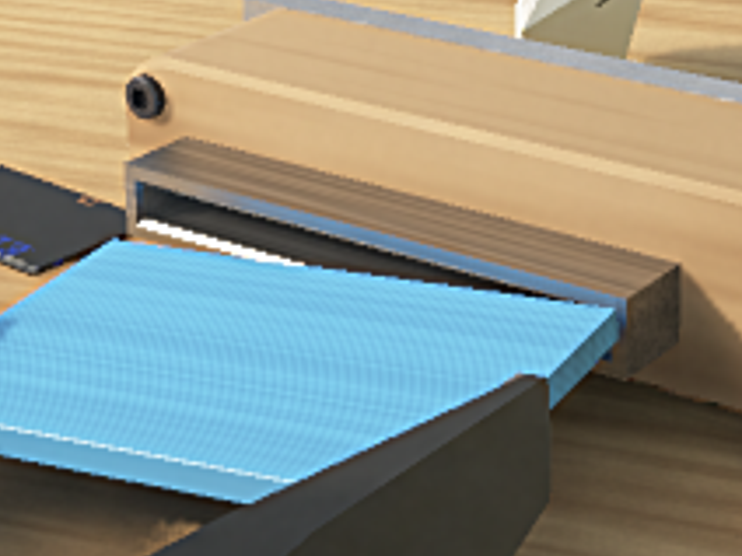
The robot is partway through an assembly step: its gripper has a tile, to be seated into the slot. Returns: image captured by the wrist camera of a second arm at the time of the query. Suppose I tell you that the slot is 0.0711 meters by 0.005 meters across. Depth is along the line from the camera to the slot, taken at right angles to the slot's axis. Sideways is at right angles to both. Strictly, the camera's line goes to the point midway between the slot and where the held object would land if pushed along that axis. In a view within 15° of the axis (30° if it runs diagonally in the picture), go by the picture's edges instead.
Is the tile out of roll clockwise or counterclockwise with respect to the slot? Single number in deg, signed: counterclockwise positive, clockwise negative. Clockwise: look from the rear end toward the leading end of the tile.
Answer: 4

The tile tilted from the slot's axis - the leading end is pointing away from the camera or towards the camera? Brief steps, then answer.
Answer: If it were straight, the tile would be seen about 45° from end-on
It's seen about 41° from end-on
Its rear end leans 45 - 41 = 4° towards the camera, so its leading end points away from the camera
So: away

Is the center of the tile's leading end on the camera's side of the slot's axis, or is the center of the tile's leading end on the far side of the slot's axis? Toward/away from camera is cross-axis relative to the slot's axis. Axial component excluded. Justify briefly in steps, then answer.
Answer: Leading end at (352, 286), slot at (357, 264)
Gap along the axis ≈ 4.3 mm
Pushed straight in, it lands at (374, 273)
Its miss has a component of 10.4 px towards the camera
Scale that way ≈ 5.96 px/mm
Offset = 10.4 / 5.96 = 1.7 mm
So: camera's side

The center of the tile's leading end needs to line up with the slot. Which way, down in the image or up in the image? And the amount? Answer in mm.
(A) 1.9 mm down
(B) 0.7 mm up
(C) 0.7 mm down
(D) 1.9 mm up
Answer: D

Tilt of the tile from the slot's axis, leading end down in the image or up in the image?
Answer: up

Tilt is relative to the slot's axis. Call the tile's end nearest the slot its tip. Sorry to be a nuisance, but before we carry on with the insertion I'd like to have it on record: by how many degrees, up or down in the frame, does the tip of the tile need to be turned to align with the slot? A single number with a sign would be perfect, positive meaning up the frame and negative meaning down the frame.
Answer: -6°
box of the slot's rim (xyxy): [138, 185, 606, 355]
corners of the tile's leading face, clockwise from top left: (114, 238), (616, 308), (619, 339), (118, 266)
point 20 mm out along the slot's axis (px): (249, 323)
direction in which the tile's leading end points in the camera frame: [0.48, -0.34, 0.81]
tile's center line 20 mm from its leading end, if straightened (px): (242, 347)
